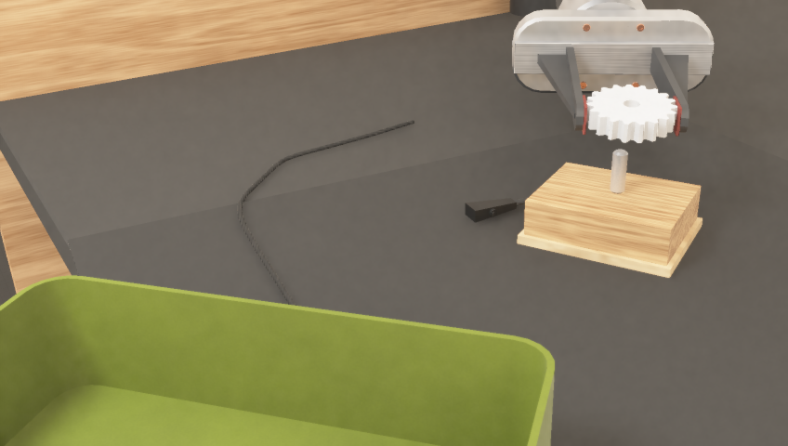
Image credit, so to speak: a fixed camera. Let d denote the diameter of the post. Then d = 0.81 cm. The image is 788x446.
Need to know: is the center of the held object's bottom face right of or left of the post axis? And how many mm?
Right, 3 mm

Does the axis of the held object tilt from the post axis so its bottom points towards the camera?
No
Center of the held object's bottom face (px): (629, 121)
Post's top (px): (620, 151)
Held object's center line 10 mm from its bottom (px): (631, 104)
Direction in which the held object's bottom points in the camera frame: [0.05, 0.82, 0.57]
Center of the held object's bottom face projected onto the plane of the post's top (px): (626, 151)
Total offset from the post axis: 3 mm
